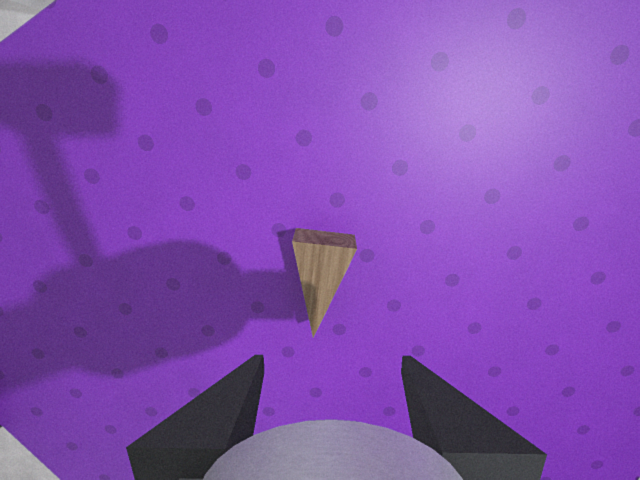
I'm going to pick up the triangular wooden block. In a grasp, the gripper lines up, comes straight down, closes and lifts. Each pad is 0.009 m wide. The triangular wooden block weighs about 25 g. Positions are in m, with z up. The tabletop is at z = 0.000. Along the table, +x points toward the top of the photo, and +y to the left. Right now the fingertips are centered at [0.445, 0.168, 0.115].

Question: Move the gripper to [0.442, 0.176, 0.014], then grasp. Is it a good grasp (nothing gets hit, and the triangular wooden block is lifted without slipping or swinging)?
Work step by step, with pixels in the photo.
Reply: Open fingertips: [277, 270] and [364, 270]
Their height above the table: 0.014 m
Way in: clear.
The fingers overlap it by 0.013 m from their tips.
Width at the pads: 0.032 m
Once gripped, the pads press on it about 15° from head-on.
Weight: about 25 g
Center of mass: [321, 269], 0.000 m horizontally from the middle of where it's gripped
The pads can hold that.
Answer: Yes

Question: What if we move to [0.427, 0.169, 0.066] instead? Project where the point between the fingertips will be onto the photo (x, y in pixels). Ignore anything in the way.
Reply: [330, 330]

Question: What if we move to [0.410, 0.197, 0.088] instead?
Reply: [279, 380]

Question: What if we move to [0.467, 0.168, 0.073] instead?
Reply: [332, 275]

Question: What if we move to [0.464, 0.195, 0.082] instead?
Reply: [279, 288]
